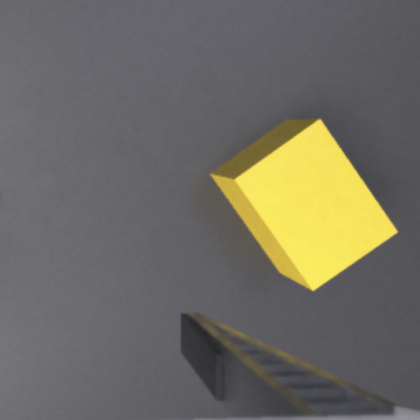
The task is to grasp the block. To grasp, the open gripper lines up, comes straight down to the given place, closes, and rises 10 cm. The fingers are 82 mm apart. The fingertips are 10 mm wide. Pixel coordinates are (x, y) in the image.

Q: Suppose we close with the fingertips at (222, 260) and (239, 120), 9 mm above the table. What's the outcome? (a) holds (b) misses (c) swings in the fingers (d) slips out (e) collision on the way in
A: d
